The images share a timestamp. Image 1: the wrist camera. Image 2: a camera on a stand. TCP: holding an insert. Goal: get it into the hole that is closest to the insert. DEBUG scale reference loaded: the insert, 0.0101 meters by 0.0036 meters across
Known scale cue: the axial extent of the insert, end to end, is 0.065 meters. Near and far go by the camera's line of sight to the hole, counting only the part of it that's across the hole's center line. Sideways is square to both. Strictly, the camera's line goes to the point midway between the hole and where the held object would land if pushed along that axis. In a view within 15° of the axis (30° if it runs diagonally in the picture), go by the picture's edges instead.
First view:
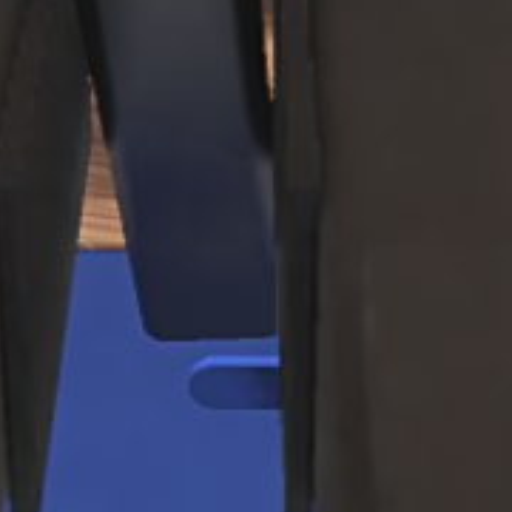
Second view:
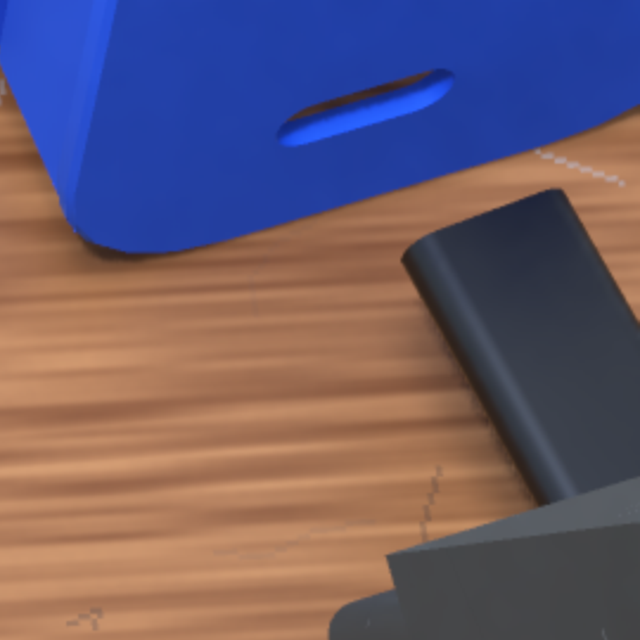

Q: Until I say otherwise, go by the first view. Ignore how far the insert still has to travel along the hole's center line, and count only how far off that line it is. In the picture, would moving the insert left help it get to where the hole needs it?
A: No
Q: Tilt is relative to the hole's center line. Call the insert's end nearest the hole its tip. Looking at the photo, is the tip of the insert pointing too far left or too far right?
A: It's pointing too far right.
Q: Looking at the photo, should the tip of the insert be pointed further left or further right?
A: It should be pointed further left.
